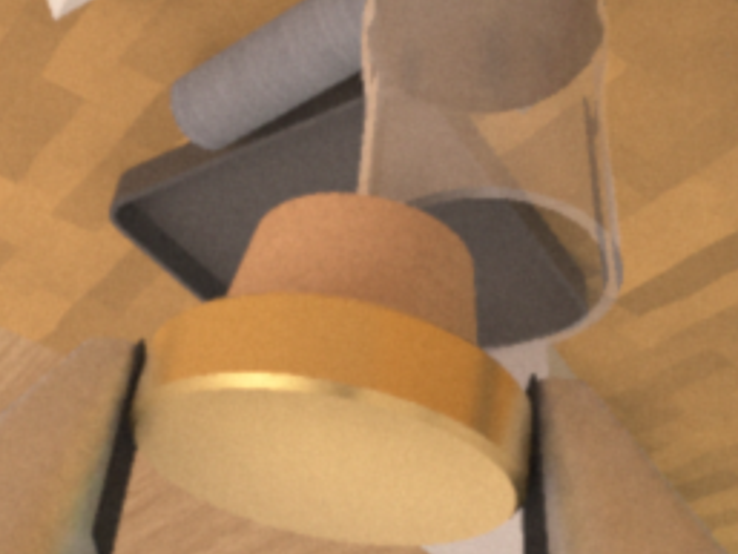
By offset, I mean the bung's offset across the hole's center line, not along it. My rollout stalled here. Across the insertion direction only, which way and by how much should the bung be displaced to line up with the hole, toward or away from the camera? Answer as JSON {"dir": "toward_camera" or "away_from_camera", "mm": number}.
{"dir": "away_from_camera", "mm": 7.5}
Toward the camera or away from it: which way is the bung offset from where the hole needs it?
Toward
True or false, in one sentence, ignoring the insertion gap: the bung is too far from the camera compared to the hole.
False, it is not too far from the camera.
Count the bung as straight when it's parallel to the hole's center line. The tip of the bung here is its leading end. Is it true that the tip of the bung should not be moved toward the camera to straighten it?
Yes
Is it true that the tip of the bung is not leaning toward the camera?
No
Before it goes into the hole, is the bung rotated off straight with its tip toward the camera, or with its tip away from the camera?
It's rotated with its tip toward the camera.
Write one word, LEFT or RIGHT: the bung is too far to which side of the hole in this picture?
LEFT
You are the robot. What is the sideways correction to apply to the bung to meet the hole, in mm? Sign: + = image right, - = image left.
+15.8 mm
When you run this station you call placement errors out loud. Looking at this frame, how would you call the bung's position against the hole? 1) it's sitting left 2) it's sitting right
1
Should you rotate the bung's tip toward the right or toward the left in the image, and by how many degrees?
Toward the left, 5°
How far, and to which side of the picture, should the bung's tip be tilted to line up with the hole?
5° to the left
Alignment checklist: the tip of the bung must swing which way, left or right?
left
